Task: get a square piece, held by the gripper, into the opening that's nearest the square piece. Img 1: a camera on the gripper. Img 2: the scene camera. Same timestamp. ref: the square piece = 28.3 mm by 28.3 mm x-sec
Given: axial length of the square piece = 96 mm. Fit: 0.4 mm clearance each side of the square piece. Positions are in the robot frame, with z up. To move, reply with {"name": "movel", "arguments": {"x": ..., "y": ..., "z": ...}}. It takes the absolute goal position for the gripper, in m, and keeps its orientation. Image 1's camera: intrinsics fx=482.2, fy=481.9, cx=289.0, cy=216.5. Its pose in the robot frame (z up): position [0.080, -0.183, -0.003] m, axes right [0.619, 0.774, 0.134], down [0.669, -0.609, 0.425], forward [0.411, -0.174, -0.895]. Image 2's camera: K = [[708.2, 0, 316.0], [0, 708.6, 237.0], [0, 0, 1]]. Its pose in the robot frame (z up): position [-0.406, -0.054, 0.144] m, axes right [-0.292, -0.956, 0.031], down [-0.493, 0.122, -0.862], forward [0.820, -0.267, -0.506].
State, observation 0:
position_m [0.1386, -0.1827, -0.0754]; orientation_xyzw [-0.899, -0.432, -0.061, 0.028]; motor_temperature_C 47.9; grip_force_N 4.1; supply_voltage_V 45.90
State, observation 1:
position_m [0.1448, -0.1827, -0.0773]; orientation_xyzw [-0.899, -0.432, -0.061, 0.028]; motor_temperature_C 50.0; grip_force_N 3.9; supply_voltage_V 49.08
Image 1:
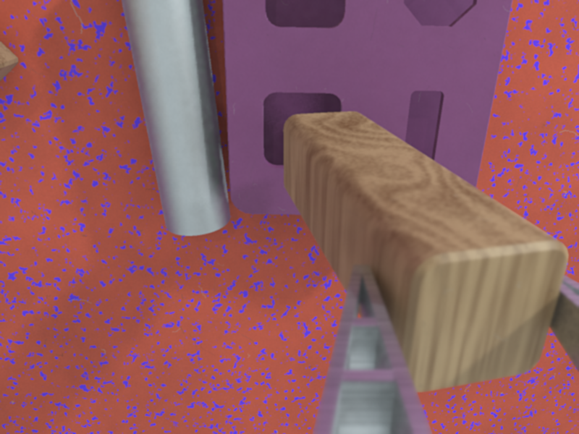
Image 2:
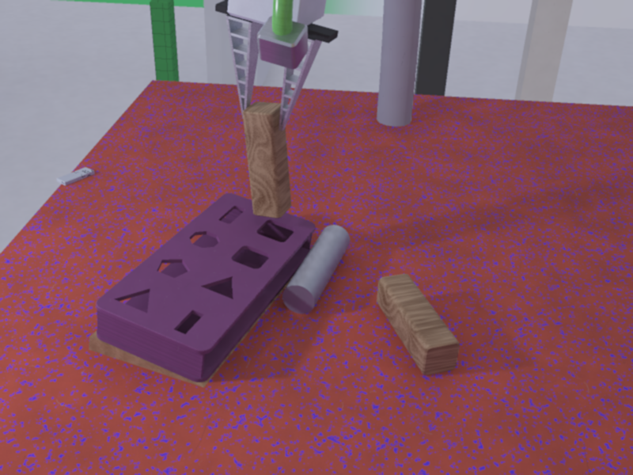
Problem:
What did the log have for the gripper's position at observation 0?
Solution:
[0.1386, -0.1827, -0.0754]

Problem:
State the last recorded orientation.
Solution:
[-0.899, -0.432, -0.061, 0.028]
